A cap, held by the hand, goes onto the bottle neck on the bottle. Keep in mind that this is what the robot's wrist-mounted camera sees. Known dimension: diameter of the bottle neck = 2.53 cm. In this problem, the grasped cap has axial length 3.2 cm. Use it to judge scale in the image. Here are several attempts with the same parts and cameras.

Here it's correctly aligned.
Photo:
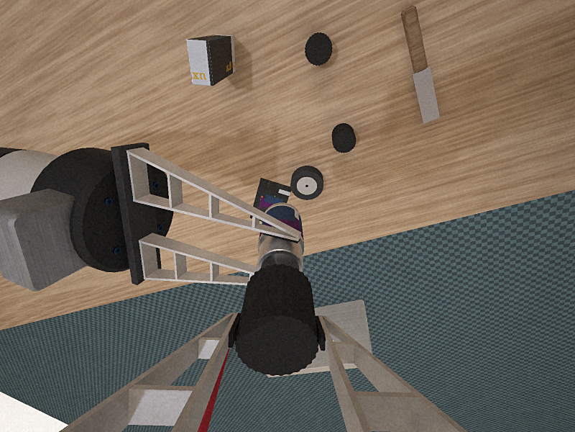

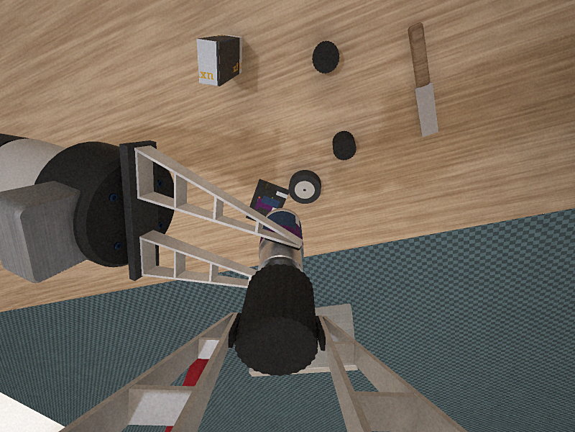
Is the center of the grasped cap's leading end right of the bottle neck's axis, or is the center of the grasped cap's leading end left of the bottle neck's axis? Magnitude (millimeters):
right, 0.4 mm

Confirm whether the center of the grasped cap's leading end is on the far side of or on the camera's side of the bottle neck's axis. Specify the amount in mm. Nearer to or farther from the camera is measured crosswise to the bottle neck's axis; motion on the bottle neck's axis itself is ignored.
camera's side, 5.3 mm
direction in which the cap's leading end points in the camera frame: [0.03, -0.42, 0.91]
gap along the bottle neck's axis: 19.8 mm

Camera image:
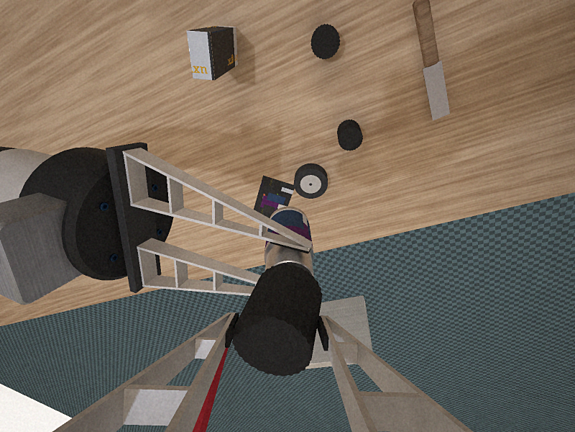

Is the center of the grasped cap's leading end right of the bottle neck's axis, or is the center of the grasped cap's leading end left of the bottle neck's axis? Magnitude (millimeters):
0.0 mm

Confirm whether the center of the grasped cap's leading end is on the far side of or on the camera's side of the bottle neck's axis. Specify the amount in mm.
far side, 0.1 mm
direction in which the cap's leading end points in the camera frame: [0.23, -0.42, 0.88]
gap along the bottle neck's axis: 6.6 mm

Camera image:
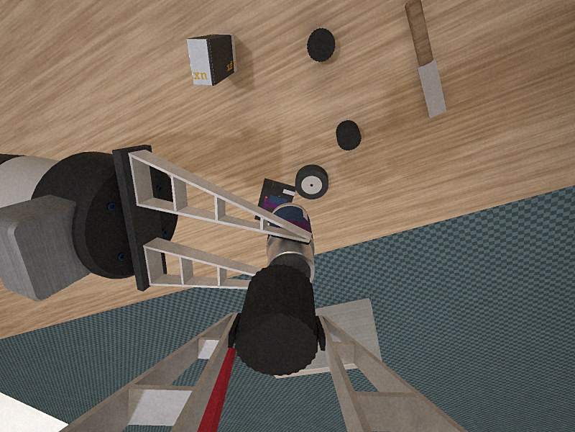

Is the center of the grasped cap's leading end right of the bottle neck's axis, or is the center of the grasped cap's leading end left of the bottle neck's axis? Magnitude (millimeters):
left, 5.0 mm

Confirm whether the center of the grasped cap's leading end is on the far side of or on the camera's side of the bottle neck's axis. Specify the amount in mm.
far side, 2.6 mm
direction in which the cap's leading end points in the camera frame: [0.03, -0.38, 0.92]
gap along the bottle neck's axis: 11.7 mm
